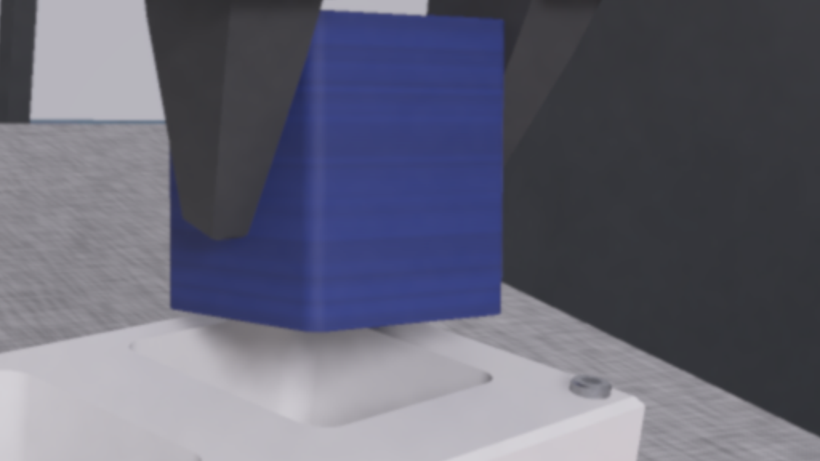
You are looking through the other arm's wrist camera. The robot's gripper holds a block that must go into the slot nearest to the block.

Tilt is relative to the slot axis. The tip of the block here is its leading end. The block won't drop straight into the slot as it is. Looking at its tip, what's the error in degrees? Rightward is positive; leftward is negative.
+6.1°
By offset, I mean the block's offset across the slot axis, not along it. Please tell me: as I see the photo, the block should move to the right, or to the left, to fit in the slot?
To the left
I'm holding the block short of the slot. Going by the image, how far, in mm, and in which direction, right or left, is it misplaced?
2.2 mm, right
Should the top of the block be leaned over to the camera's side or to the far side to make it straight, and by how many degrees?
To the camera's side, 9.9 degrees.
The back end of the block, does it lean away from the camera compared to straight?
Yes
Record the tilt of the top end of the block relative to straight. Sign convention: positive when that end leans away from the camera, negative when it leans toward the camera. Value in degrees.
9.9°
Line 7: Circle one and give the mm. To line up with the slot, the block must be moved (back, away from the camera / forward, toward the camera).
Forward, toward the camera, 6.8 mm
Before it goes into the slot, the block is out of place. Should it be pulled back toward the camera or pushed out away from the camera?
Pulled back
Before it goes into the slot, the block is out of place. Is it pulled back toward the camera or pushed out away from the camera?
Pushed out
